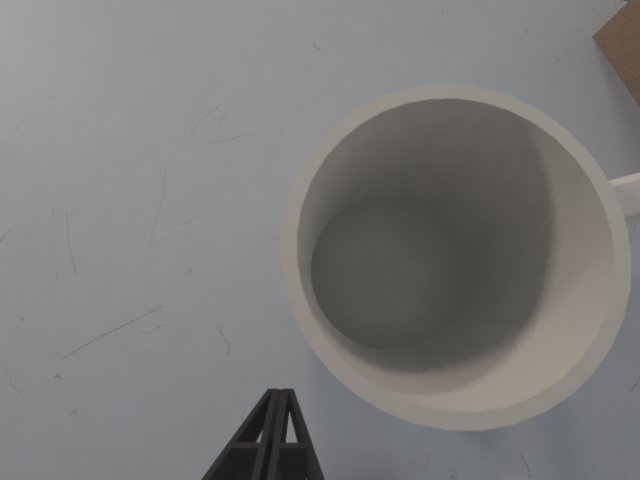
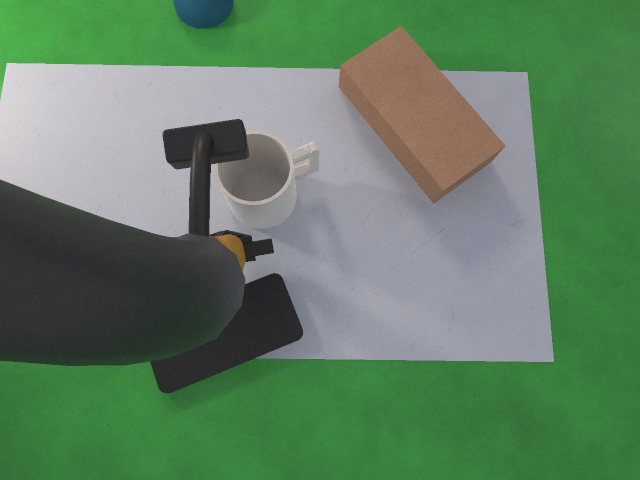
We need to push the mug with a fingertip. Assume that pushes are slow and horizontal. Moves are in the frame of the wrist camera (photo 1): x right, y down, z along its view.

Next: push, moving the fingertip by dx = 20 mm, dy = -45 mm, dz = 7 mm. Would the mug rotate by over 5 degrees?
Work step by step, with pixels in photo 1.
The push goes from (281, 398) to (338, 265).
In photo 1, it goes mostly up.
The center of mass is at (420, 259).
The push's line passes left of the center of mass.
Pushing up, left of the center of mass, turns it clockwise.
Answer: Yes.

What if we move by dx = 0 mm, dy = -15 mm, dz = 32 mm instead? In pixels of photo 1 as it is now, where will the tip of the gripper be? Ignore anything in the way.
(290, 329)

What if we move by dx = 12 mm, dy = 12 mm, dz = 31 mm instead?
(316, 394)

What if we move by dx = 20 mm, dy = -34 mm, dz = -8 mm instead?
(341, 303)

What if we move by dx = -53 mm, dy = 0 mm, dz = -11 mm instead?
(103, 414)

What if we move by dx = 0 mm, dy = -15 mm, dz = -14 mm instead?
(276, 367)
